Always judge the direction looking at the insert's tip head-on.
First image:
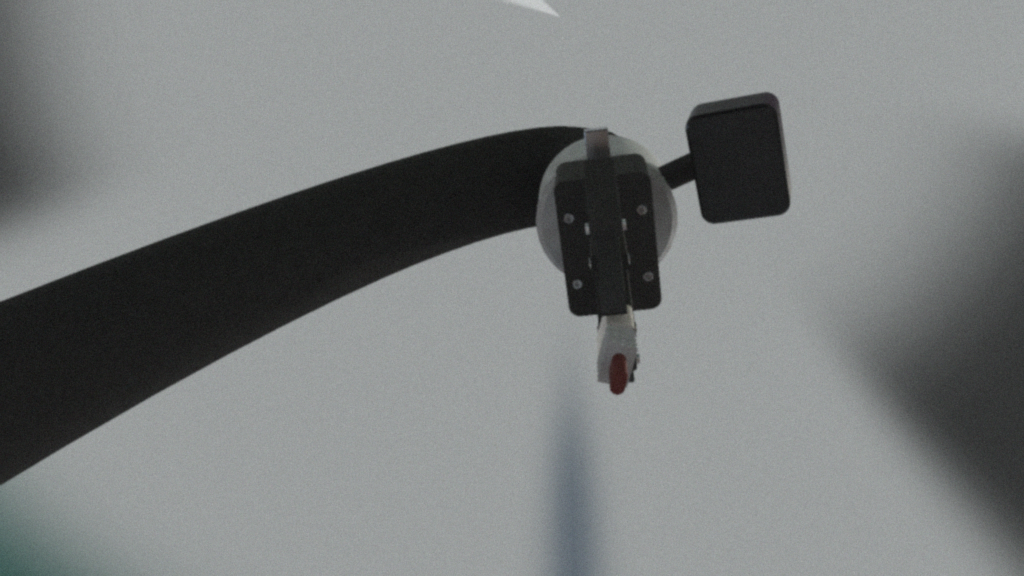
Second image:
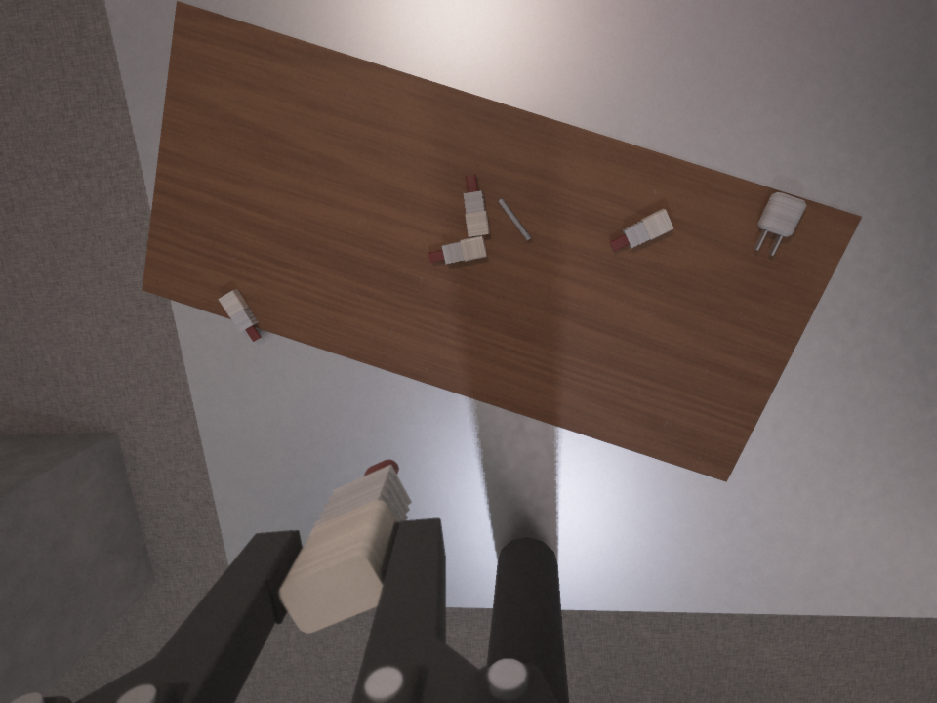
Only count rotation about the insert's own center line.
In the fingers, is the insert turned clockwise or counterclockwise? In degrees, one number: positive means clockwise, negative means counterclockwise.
+19
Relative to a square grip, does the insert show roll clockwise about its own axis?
yes
